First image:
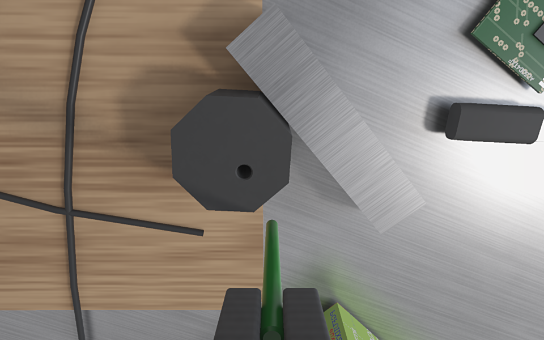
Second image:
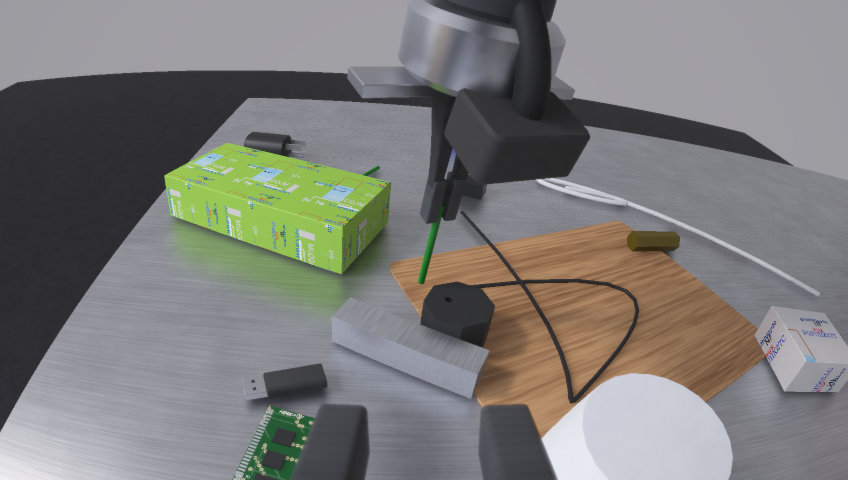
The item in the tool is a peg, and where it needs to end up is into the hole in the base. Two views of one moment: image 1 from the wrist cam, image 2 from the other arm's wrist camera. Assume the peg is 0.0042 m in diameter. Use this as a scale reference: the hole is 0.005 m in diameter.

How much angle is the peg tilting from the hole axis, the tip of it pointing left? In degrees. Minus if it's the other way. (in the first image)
-1

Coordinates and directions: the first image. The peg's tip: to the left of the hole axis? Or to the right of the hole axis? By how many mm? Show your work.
Tip at [272, 224], hole at [244, 172]
Gap along the axis ≈ 0.4 mm
Pushed straight in, it lands at [271, 224]
Its miss has a component of 32.1 px right
Scale that way ≈ 2.9 px/mm
Offset = 32.1 / 2.9 = 11.1 mm
Answer: 11.1 mm right

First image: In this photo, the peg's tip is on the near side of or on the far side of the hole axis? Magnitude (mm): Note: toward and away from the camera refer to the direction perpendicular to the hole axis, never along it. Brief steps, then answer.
The first image: tip at [272, 224], hole at [244, 172]
The second image: tip at [421, 282], hole at [449, 299]
Let g be the gap along the axis, d the offset away from the first image's camera, and s the offset to the right in the first image
s ≈ 11.1 mm
In the first image it looks 15.9 mm out along the axis: 0.33 g + 0.93 d - 0.15 s = 15.9
In the second image it looks 7.0 mm out along the axis: 0.78 g + 0.54 d - 0.31 s = 7.0
Solving: g = 0.4 mm, d = 18.7 mm
Answer: 18.7 mm to the far side

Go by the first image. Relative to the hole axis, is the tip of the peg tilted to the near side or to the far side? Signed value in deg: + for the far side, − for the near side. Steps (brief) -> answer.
Tip at [272, 224]
50 mm back along its center line: [272, 305]
If it were straight, that would be at [273, 338]
The difference has a component of 30.4 px to the near side
At about 3.94 px/mm, that's 30.4 / 3.94 = 7.7 mm
Its rear end leans asin(7.7 / 50) = 9° that way, so its tip points to the far side
Answer: 9

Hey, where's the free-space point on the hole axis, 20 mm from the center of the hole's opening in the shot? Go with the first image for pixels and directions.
[238, 195]

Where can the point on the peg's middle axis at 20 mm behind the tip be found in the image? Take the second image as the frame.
[427, 258]

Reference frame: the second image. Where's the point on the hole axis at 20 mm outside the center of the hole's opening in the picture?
[454, 271]

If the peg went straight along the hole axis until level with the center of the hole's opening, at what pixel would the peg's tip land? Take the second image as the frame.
[420, 282]
